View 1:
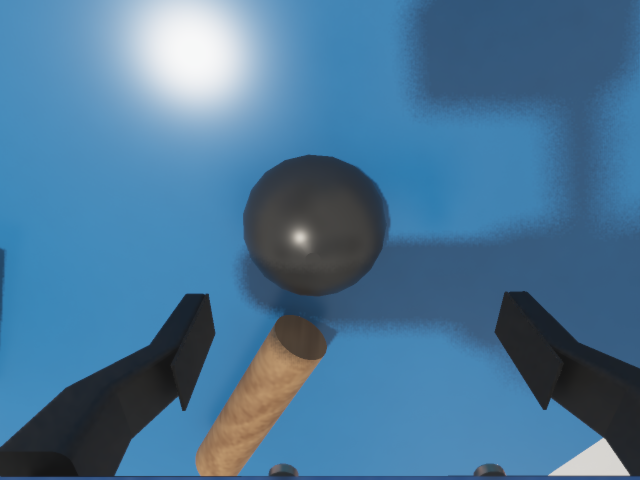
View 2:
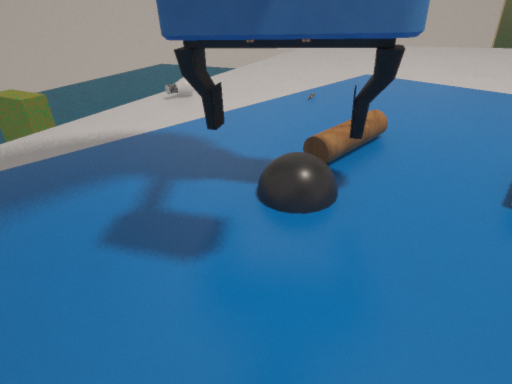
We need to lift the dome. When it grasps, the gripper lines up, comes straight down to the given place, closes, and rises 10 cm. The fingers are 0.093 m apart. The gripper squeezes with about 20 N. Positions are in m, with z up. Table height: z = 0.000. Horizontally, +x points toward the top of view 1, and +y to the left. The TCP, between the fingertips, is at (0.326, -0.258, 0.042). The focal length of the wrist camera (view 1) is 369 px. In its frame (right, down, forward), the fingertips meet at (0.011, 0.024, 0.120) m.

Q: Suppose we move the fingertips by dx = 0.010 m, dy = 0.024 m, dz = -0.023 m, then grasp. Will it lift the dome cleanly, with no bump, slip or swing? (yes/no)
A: no
